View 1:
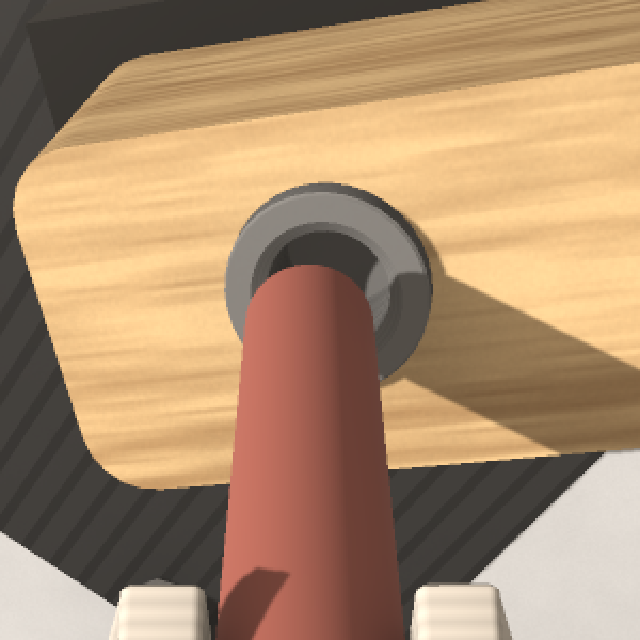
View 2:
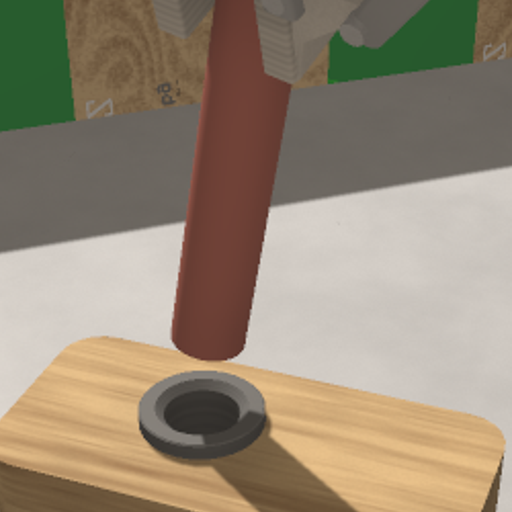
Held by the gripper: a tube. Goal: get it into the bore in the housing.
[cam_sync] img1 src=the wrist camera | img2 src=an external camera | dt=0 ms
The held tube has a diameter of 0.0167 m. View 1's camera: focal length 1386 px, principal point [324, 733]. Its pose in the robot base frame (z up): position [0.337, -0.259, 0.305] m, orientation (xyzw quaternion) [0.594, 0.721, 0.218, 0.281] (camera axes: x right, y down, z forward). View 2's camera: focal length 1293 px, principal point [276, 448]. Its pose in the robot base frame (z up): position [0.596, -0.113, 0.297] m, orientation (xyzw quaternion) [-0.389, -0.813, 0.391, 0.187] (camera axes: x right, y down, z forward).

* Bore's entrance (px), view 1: [326, 298]
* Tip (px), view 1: [309, 328]
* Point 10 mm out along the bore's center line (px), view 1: [315, 329]
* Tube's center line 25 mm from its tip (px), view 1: [309, 411]
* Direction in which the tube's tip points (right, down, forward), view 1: [-0.01, -0.62, 0.79]
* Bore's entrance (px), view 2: [201, 406]
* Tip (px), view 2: [207, 338]
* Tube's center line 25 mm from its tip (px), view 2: [222, 242]
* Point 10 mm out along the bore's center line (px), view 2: [200, 370]
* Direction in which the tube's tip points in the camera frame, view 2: [-0.16, 0.75, 0.64]
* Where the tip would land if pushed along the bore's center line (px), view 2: [210, 399]
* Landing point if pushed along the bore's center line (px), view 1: [328, 276]

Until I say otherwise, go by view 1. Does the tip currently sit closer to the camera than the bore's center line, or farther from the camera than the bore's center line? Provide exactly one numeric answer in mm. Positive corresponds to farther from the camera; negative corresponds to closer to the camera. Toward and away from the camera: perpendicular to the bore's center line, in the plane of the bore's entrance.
-3

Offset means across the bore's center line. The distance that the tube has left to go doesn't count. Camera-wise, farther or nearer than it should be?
Nearer

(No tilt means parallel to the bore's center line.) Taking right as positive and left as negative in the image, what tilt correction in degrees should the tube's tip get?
7°

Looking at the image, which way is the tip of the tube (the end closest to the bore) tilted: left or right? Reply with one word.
left

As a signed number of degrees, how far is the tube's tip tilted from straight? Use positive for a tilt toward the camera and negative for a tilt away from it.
-6°

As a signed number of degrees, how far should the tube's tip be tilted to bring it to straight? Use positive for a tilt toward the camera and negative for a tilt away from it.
+6°
